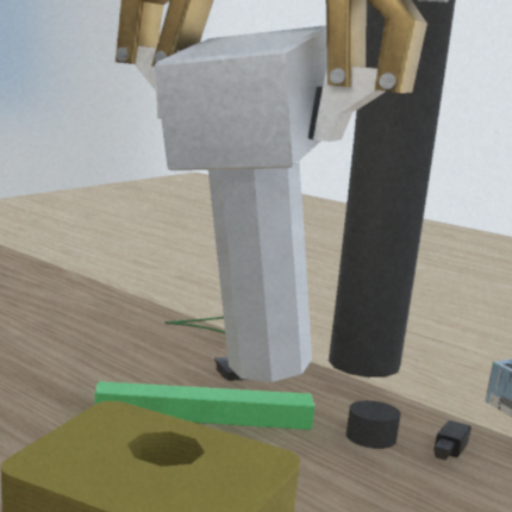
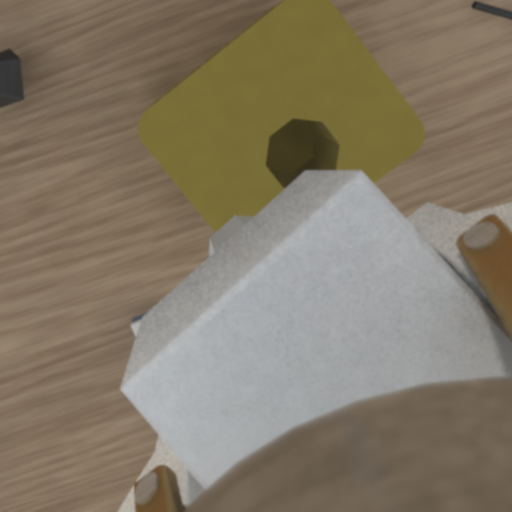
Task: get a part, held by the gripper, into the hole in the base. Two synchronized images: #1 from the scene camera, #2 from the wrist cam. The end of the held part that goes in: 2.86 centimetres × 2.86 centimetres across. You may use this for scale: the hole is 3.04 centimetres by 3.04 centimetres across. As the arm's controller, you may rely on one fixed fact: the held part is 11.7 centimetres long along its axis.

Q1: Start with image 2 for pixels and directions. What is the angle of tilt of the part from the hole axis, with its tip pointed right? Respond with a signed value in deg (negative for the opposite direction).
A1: 1

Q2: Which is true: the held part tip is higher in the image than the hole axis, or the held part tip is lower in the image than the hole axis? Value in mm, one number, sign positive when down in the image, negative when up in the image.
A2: 28.8

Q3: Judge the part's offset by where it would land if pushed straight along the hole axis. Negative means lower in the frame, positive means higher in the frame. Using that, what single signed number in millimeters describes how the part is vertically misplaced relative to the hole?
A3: -28.8 mm

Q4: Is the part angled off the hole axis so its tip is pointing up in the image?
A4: no

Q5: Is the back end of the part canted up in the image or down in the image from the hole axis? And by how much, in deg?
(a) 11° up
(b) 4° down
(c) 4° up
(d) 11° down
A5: a
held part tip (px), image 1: (270, 362)
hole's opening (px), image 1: (165, 448)
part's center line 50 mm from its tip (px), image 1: (259, 238)
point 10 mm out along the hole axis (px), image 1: (166, 426)
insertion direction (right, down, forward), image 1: [-0.01, 0.93, 0.37]
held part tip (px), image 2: (249, 257)
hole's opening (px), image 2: (302, 155)
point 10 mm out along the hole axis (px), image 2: (308, 158)
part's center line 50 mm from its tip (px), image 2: (272, 290)
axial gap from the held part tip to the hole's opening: 46.5 mm
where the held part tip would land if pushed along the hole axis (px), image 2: (236, 219)
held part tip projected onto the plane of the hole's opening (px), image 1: (259, 470)

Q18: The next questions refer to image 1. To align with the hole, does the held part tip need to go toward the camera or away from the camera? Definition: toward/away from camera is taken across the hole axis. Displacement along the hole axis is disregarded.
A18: away

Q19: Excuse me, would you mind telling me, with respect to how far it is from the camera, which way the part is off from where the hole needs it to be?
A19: Too near the camera
